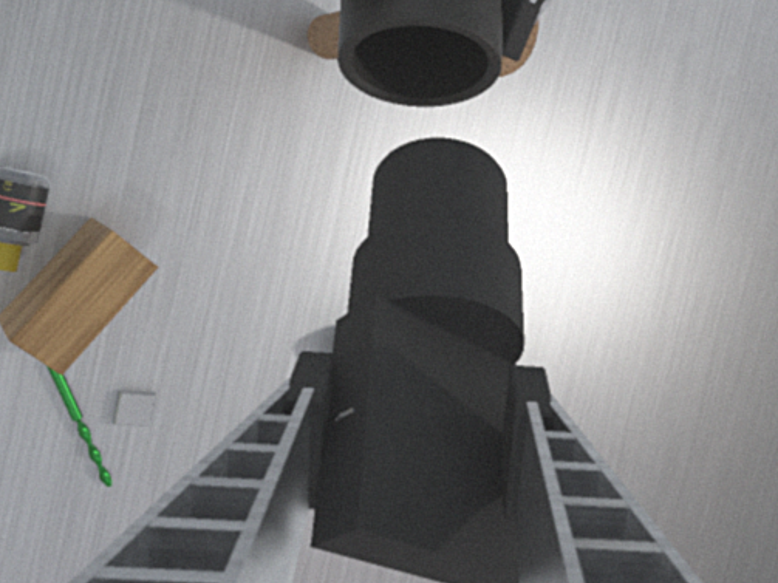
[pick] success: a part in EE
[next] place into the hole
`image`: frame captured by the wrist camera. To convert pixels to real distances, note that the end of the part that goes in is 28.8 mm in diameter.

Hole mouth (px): [420, 67]
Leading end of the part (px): [440, 182]
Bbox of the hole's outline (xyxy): [351, 28, 487, 101]
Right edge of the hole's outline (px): [488, 69]
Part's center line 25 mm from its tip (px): [437, 278]
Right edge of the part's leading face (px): [504, 185]
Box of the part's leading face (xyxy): [376, 137, 504, 223]
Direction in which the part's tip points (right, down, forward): [-0.01, -0.82, 0.57]
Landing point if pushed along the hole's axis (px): [441, 76]
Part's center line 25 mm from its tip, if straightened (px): [439, 295]
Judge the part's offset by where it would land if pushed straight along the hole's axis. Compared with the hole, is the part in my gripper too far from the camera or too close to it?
It's too far from the camera.
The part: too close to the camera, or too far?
Too far
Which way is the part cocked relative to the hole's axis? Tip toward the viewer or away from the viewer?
Away
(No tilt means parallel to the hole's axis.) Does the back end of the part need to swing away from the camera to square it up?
Yes
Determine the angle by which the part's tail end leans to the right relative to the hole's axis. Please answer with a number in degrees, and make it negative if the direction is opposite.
-1
